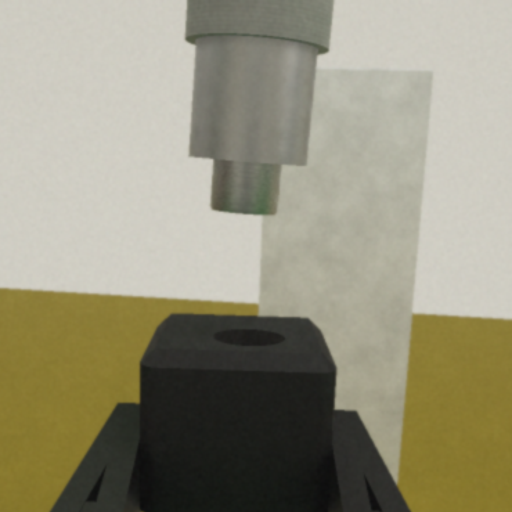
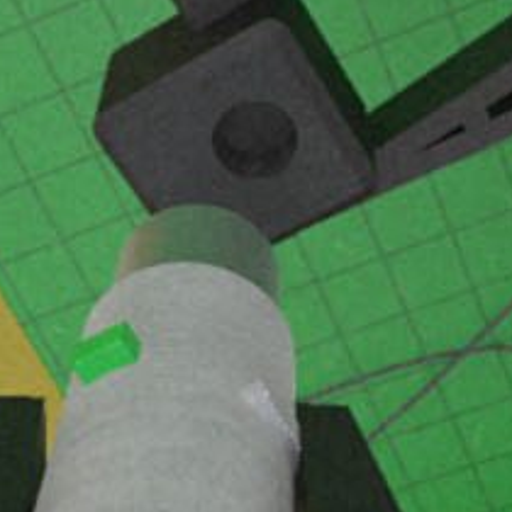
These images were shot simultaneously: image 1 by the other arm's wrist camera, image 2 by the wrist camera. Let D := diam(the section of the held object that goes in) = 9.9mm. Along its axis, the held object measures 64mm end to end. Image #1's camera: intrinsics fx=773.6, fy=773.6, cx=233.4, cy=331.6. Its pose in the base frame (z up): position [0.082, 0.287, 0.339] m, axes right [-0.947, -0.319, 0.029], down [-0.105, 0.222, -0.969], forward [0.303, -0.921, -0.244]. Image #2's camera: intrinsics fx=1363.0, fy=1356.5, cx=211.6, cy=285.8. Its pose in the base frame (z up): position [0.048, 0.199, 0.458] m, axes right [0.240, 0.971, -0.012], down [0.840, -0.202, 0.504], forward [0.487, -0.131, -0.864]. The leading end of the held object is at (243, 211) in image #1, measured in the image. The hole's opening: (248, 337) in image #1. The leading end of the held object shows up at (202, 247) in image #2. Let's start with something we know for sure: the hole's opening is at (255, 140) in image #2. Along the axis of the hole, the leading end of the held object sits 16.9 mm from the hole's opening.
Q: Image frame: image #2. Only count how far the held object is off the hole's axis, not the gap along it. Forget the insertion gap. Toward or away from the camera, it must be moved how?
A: Toward the camera
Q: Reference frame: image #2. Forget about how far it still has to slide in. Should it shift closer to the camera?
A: Yes
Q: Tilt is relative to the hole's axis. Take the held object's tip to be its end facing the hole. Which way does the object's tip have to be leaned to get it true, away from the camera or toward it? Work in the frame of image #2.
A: Toward
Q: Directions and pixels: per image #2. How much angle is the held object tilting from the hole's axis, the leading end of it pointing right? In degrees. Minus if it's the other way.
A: 1.8
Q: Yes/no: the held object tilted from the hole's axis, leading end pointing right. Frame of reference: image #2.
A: yes
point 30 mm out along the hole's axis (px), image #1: (256, 116)
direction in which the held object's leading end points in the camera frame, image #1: [-0.08, 0.97, 0.22]
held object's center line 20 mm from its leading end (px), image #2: (189, 340)
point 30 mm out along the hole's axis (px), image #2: (255, 267)
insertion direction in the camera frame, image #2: [0.03, -0.51, 0.86]
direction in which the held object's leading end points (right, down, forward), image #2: [0.06, -0.48, 0.88]
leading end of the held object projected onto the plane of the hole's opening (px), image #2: (207, 178)
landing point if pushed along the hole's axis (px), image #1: (239, 325)
